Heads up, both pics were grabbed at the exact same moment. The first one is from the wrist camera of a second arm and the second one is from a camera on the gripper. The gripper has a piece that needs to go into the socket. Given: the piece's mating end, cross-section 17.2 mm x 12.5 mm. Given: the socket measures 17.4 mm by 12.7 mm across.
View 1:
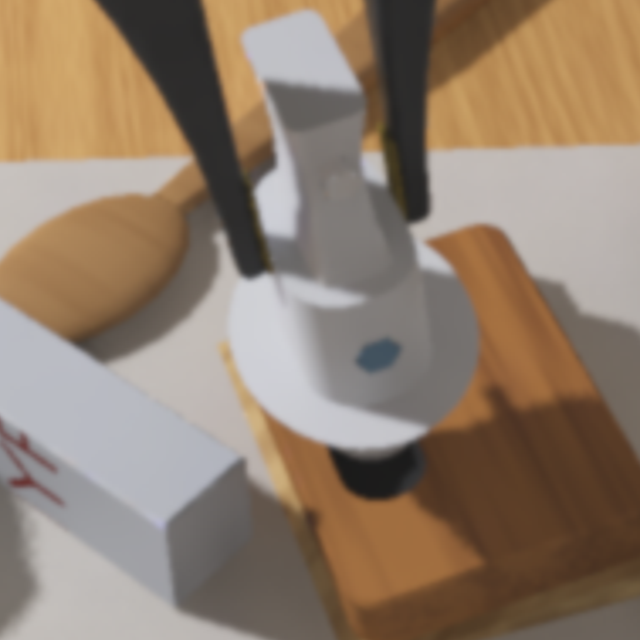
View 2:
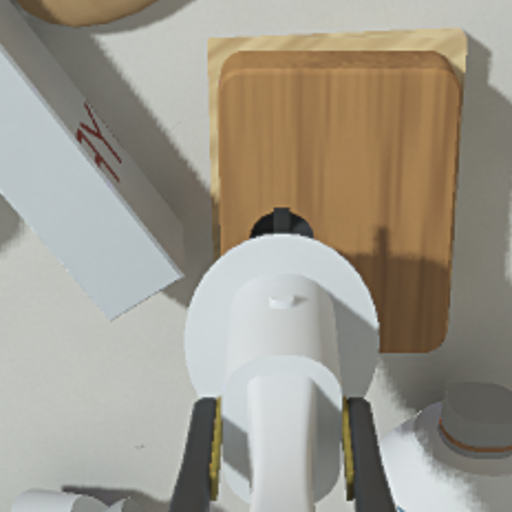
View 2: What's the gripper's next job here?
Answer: It's lined up and straight, so slide it straight in.

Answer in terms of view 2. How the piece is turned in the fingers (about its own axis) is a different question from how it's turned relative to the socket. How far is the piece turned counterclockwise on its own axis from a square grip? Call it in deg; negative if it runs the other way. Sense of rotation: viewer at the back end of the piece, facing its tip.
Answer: 0.0
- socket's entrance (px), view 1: (376,454)
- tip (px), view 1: (368,414)
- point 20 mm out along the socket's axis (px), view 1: (358,363)
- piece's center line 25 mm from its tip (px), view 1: (345,293)
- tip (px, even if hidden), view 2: (281,278)
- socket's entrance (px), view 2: (281,250)
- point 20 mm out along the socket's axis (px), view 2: (281,315)
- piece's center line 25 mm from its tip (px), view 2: (281,373)
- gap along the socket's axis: 0.0091 m
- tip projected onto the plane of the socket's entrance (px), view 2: (281,250)
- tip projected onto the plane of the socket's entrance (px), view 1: (376,454)

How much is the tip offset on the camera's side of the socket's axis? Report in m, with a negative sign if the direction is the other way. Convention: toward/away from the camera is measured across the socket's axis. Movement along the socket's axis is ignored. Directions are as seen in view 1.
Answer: 0.0001

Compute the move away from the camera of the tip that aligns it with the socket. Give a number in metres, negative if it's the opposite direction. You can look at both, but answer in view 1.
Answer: 0.0001
